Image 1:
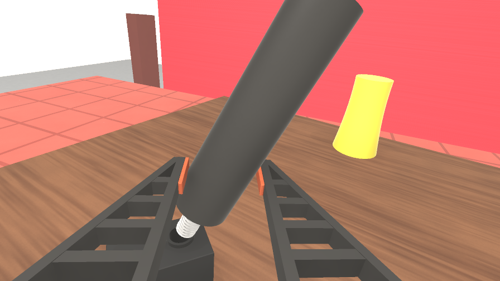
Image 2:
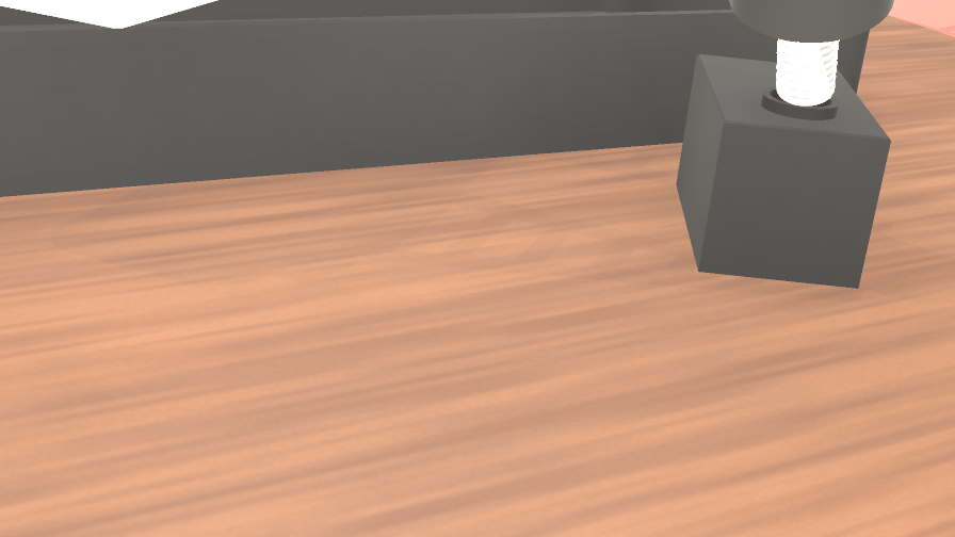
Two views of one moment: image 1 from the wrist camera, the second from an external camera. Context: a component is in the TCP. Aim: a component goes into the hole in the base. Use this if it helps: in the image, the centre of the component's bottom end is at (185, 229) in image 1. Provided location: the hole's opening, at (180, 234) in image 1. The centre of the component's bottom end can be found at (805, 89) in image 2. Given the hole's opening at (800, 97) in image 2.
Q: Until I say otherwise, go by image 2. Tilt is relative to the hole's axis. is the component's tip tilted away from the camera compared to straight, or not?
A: yes
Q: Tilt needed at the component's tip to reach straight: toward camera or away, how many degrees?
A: Toward, 24°
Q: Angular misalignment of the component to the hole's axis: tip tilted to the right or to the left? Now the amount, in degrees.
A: 6 degrees right
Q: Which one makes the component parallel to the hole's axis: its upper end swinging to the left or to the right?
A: right
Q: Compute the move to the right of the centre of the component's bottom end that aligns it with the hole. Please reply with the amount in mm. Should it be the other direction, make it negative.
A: -0.5
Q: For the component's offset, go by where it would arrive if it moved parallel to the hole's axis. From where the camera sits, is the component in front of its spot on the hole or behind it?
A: in front
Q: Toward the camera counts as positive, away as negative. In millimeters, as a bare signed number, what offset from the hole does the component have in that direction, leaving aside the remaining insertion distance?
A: 2.3
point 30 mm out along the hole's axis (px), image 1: (177, 183)
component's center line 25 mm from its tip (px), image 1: (207, 194)
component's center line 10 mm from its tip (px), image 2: (808, 41)
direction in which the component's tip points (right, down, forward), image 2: [0.11, 0.70, 0.70]
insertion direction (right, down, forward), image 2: [-0.10, 0.92, 0.39]
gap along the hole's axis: 2.1 mm
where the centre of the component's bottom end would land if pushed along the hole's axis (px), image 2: (802, 101)
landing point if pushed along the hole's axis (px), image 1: (185, 232)
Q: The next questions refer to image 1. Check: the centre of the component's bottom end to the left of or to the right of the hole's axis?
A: right
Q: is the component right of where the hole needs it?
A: yes
